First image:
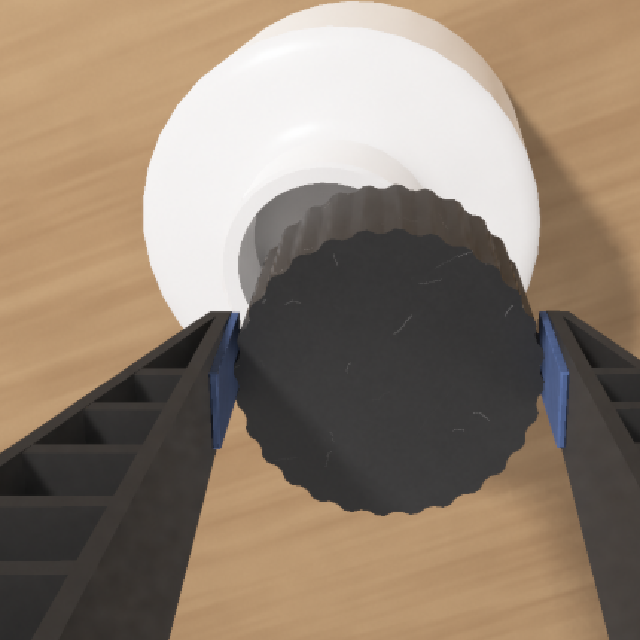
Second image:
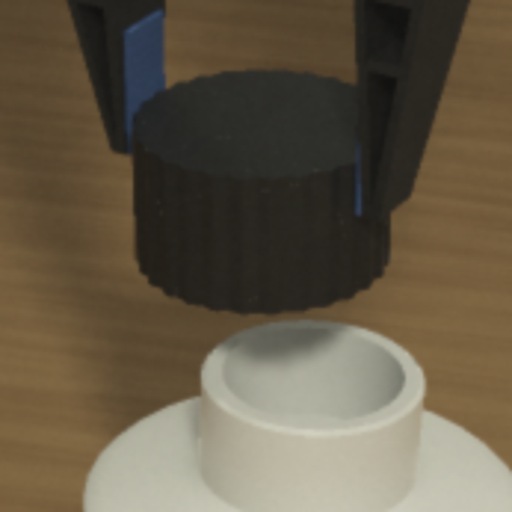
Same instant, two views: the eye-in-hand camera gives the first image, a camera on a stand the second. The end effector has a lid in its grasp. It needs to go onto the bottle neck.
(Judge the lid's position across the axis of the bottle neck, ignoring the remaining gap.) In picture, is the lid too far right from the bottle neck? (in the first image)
Yes
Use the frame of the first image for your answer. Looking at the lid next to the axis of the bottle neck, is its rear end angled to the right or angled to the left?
right
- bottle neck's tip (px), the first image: [327, 269]
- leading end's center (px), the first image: [389, 315]
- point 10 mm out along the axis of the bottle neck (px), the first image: [321, 288]
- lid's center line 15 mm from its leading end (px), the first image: [389, 350]
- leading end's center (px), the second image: [262, 254]
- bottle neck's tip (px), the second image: [313, 373]
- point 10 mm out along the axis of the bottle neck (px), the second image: [316, 324]
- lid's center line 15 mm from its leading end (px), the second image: [262, 177]
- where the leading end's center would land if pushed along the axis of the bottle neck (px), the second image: [258, 350]
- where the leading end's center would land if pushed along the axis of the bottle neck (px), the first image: [394, 277]
